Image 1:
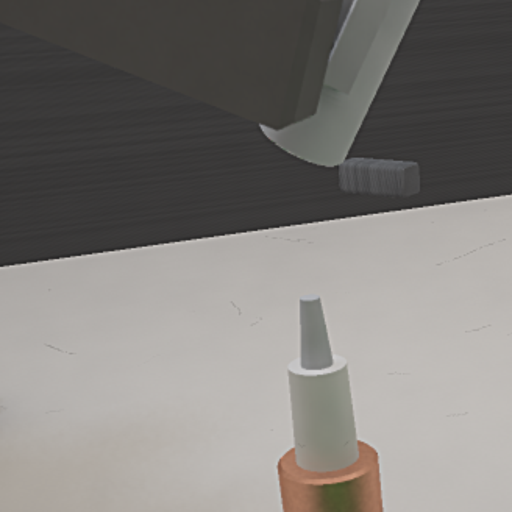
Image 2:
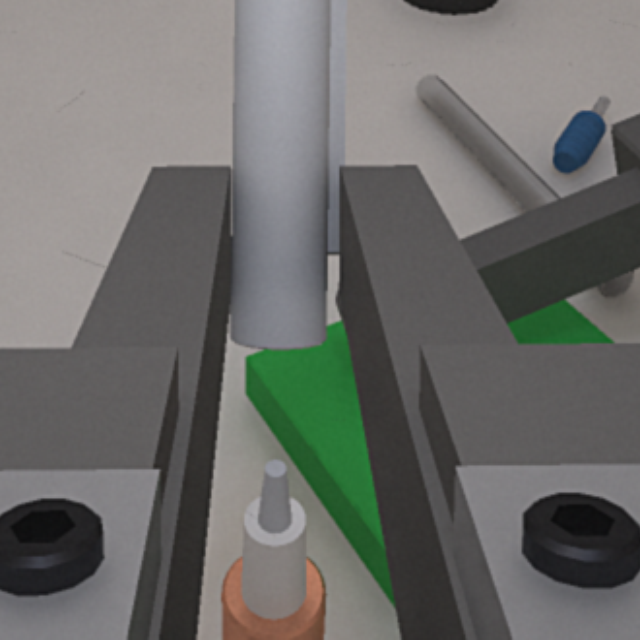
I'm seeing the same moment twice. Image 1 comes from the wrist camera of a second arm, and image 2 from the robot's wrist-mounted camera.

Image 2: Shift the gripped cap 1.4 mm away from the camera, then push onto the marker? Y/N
No. That move goes the wrong way. Swing the gripped cap's upper end 31 deg towards the camera, pivoting on its leading end. Move the gripped cap 1.4 mm towards the camera. Then guide it straight on.
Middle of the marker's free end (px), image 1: (309, 297)
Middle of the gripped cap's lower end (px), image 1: (301, 141)
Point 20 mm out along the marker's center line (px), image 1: (295, 166)
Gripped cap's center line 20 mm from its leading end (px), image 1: (358, 12)
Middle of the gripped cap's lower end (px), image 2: (278, 339)
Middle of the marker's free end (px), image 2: (275, 468)
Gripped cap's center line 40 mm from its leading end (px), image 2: (282, 46)
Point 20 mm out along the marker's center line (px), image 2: (277, 367)
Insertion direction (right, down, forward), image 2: [-0.02, 0.87, 0.49]
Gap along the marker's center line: 23.6 mm
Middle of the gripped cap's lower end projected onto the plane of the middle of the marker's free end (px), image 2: (276, 460)
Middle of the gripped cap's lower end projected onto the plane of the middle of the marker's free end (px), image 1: (318, 298)
